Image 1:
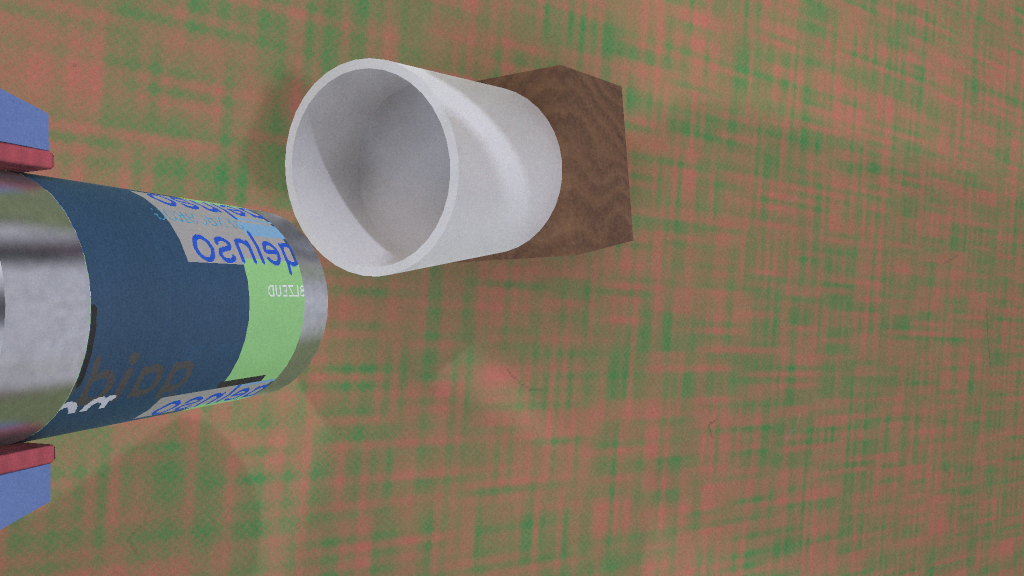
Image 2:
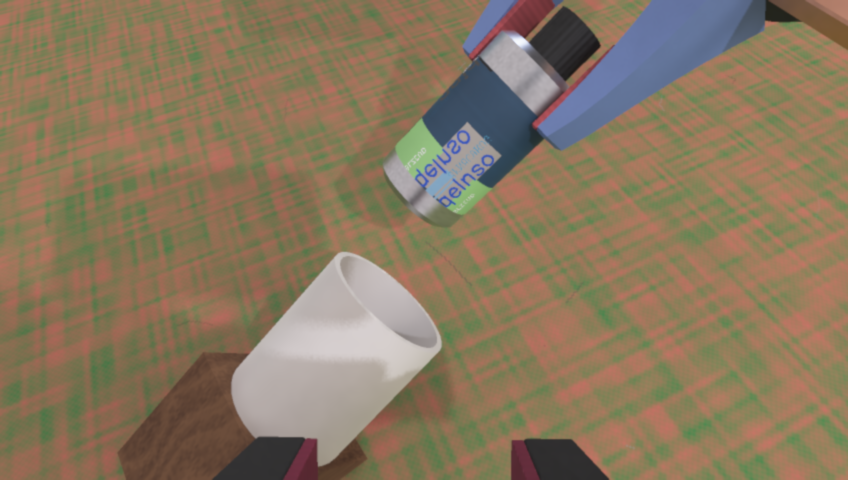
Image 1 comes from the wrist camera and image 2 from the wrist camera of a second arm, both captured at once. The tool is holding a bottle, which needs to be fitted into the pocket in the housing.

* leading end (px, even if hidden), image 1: (259, 302)
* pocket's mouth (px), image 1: (366, 169)
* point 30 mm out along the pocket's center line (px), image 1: (230, 167)
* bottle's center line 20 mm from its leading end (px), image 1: (151, 304)
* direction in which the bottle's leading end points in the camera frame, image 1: [0.36, 0.01, 0.93]
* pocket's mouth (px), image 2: (390, 300)
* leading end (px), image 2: (414, 196)
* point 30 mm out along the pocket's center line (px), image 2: (465, 218)
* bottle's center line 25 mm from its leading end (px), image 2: (475, 134)
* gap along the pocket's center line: 23.5 mm
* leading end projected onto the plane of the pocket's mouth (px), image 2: (362, 255)
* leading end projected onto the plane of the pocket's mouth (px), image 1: (357, 282)

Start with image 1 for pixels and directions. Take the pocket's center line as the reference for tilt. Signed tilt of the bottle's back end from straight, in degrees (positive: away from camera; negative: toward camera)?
-7°

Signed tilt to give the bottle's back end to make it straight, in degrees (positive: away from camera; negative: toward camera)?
+7°

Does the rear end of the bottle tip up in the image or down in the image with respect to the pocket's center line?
up

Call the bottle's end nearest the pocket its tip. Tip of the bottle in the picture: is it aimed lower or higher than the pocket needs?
lower

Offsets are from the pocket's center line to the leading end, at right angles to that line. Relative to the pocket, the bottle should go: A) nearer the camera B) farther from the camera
A

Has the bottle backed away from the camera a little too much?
Yes
